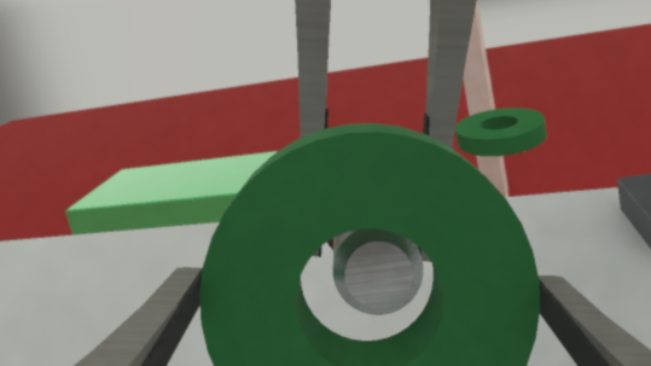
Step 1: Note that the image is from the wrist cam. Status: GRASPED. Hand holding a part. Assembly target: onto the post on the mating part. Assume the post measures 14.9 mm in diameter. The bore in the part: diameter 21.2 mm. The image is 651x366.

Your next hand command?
It's lined up and straight, so guide it straight on.
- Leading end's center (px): (366, 275)
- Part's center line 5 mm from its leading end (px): (368, 287)
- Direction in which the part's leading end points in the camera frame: [0.00, -0.03, 1.00]
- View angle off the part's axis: 21 degrees
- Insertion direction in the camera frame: [0.01, -0.03, 1.00]
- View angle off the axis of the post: 21 degrees
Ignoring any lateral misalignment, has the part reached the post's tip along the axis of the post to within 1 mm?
Yes
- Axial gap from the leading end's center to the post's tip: 0 mm
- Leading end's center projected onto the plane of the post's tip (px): (366, 274)
